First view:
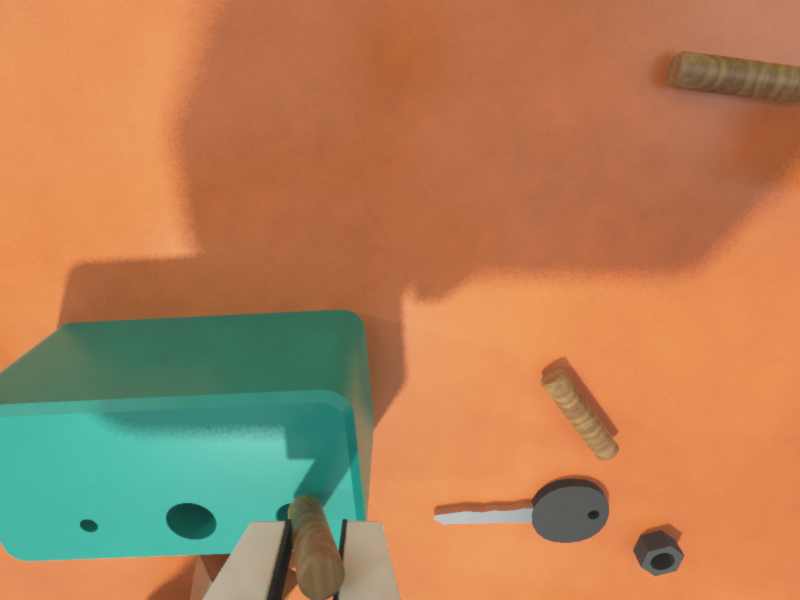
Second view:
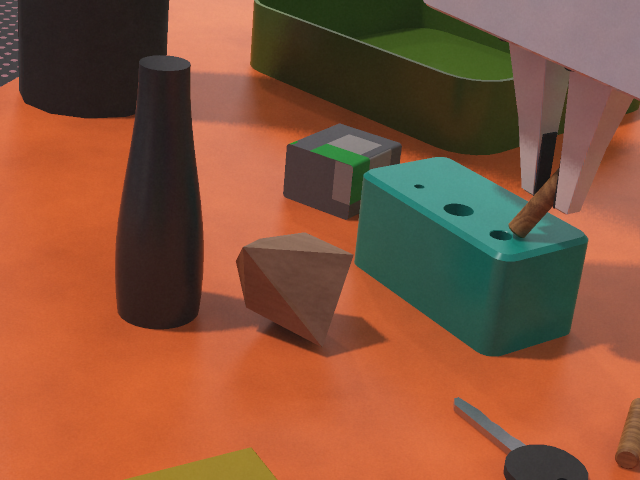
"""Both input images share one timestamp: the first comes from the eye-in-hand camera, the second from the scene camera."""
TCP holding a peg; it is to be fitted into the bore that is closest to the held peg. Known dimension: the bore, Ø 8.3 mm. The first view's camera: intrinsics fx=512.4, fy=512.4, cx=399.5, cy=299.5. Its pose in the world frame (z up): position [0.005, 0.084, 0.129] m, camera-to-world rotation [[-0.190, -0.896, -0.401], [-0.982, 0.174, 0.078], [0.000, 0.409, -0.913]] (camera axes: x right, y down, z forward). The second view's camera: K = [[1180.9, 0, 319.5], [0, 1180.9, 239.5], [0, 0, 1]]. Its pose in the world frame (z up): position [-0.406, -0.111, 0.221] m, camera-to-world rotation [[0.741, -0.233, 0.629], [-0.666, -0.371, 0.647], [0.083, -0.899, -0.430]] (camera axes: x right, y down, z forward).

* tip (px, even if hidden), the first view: (304, 511)
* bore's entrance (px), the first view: (294, 517)
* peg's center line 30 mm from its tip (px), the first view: (319, 566)
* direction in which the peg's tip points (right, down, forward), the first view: [-0.26, 0.08, 0.96]
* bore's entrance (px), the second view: (501, 235)
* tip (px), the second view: (515, 232)
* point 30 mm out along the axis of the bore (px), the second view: (513, 159)
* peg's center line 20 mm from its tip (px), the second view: (551, 191)
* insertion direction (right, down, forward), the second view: [-0.08, 0.90, 0.43]
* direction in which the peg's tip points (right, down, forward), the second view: [-0.60, 0.73, 0.32]
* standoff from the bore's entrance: 2 mm
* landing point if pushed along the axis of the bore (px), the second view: (514, 236)
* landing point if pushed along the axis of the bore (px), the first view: (306, 504)
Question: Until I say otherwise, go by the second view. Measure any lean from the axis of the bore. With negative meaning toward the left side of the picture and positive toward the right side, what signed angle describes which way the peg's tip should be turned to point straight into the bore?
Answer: +31°
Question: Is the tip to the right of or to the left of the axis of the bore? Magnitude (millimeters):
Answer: right, 5 mm
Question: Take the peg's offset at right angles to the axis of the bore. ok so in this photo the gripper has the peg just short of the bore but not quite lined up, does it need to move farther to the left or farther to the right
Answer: farther to the left
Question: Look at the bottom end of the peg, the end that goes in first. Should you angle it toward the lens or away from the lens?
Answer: away
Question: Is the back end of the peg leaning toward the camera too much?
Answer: No
